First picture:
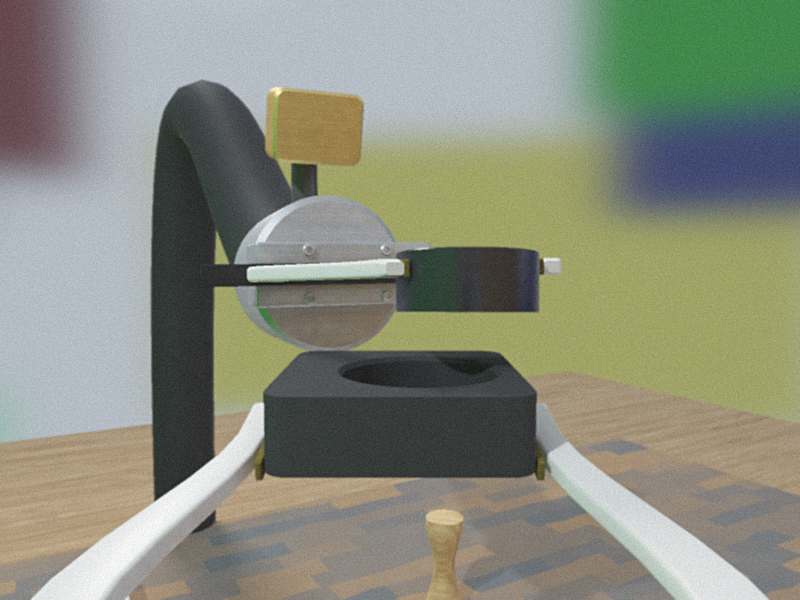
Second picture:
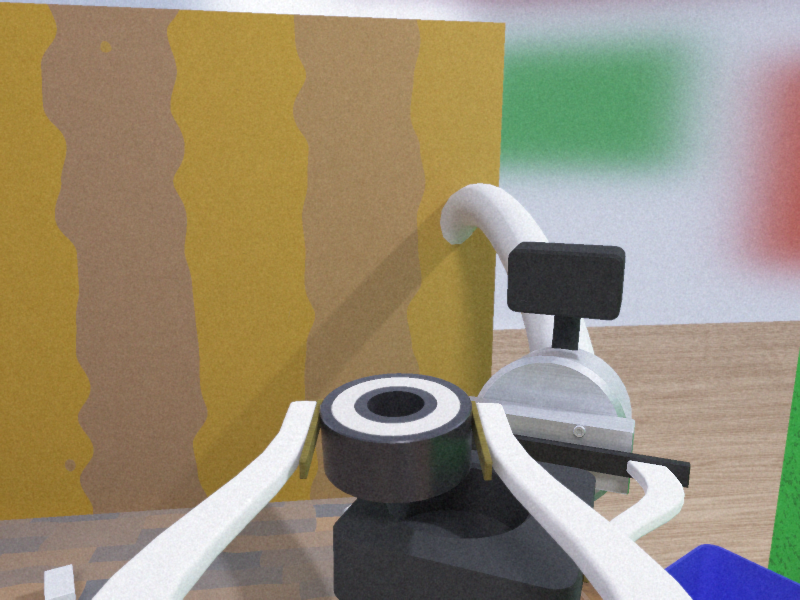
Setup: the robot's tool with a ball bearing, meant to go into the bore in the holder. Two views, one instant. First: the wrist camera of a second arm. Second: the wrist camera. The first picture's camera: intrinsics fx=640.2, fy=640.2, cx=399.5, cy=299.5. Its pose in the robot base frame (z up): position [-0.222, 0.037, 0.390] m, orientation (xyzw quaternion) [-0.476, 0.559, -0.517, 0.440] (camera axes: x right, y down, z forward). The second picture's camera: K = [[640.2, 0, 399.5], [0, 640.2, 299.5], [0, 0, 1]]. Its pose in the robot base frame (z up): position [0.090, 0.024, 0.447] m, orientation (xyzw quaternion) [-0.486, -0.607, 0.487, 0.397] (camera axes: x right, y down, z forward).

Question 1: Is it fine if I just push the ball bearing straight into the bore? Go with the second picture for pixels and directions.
Not yet. Tilt the ball bearing's back end 5.4° to the far side, pivoting on its leading end. Shift the ball bearing 15.8 mm right and 6.9 mm to the far side. Then push it straight in.
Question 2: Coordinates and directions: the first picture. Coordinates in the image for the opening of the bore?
(419, 370)
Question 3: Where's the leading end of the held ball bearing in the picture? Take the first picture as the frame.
(466, 312)
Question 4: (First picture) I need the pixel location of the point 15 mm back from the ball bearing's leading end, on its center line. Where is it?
(466, 255)
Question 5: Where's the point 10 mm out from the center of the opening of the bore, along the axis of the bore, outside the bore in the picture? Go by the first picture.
(419, 330)
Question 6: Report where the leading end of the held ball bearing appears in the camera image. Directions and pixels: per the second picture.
(397, 458)
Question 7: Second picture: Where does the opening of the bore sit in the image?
(457, 495)
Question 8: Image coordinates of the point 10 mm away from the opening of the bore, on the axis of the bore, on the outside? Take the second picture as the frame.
(458, 460)
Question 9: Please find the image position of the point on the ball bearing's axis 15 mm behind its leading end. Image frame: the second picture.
(395, 405)
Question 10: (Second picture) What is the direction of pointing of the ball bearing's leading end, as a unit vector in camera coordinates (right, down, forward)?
[0.03, 0.95, 0.30]
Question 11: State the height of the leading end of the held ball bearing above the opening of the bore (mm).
13.3 mm
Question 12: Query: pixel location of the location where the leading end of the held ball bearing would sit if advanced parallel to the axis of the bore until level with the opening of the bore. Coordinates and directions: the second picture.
(397, 506)
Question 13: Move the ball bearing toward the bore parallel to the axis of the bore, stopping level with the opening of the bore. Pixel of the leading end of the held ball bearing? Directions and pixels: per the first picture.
(466, 361)
